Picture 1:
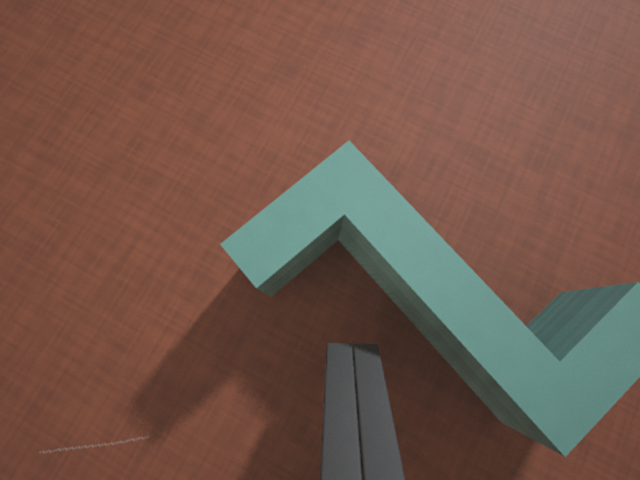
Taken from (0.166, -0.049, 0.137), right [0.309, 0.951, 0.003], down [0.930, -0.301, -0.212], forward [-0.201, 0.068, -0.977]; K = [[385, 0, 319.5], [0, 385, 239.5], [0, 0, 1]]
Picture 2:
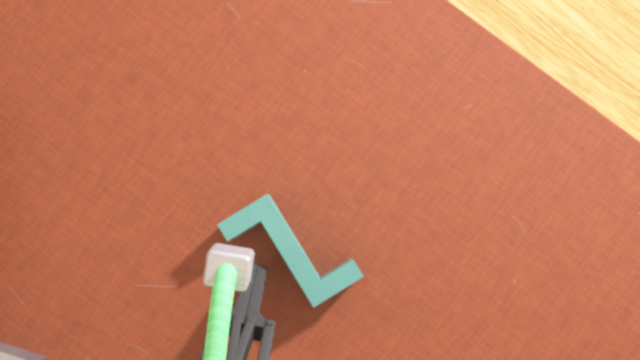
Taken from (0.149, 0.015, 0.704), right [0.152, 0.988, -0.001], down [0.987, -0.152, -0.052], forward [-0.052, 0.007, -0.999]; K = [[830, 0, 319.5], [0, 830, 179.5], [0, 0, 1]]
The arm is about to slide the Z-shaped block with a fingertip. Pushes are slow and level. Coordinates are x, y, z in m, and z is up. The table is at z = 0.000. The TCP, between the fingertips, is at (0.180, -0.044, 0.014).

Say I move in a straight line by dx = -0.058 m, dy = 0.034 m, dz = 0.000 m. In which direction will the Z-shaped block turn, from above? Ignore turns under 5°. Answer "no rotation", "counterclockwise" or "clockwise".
clockwise
